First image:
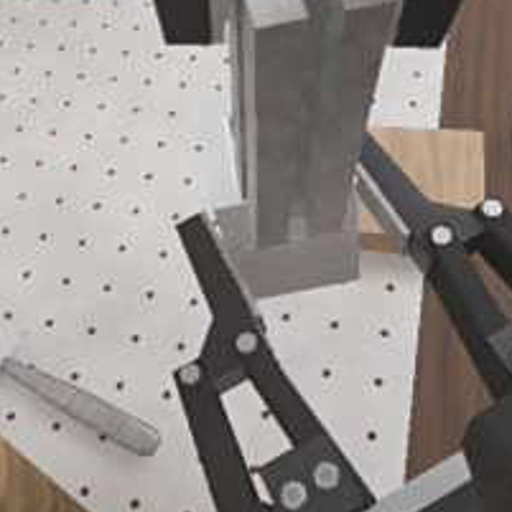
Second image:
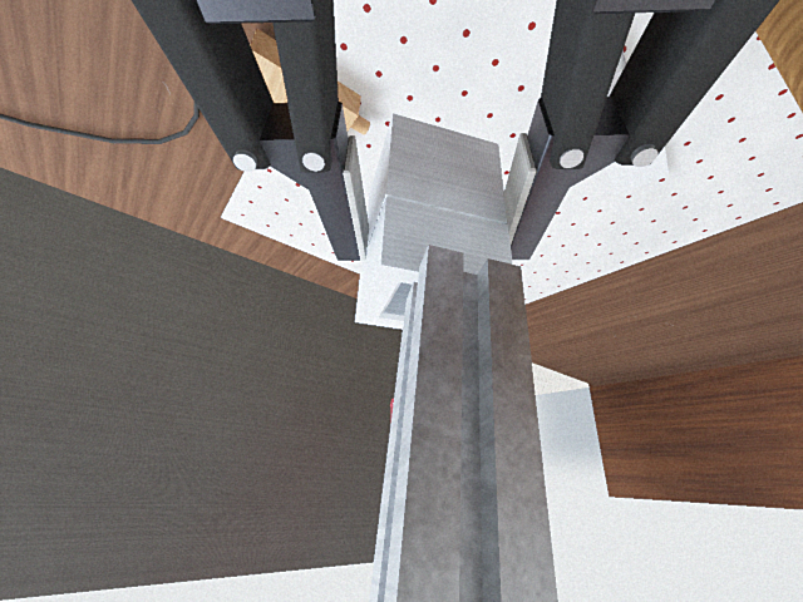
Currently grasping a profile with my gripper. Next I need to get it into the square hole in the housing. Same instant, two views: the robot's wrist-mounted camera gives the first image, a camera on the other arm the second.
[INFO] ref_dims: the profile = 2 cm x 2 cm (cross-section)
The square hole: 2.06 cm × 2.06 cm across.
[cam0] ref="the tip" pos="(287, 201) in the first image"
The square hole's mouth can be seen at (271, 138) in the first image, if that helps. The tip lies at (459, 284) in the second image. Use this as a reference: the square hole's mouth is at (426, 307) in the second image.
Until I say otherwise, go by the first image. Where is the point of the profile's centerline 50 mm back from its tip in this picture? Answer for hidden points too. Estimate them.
(297, 76)
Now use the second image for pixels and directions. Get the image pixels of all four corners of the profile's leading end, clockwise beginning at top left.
(428, 244), (521, 266), (483, 316), (406, 299)
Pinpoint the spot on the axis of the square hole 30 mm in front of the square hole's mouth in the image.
(425, 416)
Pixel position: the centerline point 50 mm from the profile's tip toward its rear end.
(453, 549)
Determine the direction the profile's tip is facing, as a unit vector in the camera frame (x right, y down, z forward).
[0.11, -0.81, 0.58]
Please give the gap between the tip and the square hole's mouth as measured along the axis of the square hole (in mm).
4 mm
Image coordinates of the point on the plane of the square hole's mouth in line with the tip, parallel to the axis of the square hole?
(458, 268)
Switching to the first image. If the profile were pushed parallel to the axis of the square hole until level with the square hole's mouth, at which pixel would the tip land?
(288, 211)
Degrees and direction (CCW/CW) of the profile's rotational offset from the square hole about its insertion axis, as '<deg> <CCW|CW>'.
4 CCW
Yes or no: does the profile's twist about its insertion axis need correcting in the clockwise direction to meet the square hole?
Yes
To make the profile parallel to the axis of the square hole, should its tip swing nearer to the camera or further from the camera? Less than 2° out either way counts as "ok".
Nearer
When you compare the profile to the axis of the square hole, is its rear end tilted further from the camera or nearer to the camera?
Nearer
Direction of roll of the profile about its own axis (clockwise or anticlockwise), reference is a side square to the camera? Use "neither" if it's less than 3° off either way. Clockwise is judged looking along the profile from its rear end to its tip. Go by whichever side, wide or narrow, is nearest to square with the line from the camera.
Anticlockwise
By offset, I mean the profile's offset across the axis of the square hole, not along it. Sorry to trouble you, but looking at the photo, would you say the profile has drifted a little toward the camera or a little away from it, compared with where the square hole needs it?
toward
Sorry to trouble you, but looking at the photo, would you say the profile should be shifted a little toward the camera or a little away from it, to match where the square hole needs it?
away
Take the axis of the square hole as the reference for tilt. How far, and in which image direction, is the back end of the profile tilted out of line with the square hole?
6° to the right
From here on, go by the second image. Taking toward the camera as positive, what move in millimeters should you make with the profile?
-21 mm
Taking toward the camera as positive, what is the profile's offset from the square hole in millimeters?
21 mm
